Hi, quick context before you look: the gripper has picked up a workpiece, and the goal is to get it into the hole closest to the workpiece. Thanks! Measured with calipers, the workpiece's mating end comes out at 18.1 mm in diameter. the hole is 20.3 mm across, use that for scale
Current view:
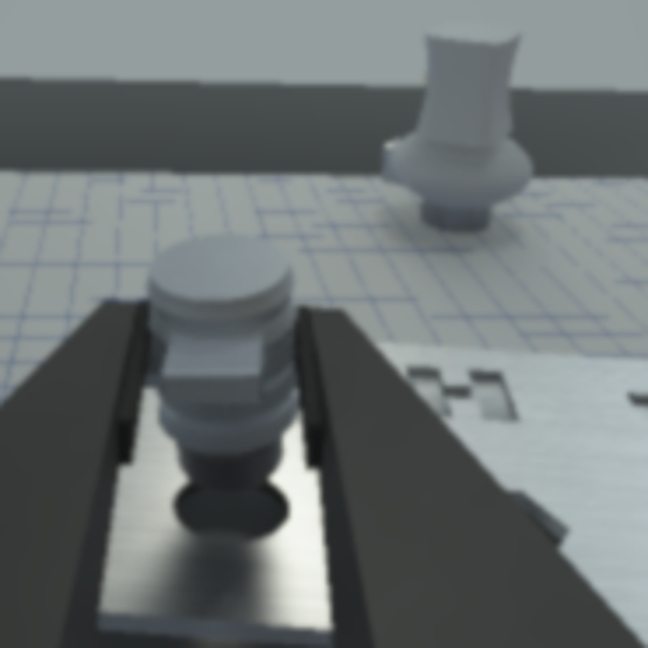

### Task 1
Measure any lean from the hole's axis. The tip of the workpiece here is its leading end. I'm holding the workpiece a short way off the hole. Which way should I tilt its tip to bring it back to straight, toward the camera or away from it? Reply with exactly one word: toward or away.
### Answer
toward
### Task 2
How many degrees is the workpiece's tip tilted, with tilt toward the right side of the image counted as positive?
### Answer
4.9°
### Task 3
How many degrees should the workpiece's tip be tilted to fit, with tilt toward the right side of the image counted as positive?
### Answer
-4.9°
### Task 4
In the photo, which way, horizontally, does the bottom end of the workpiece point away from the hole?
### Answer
Right
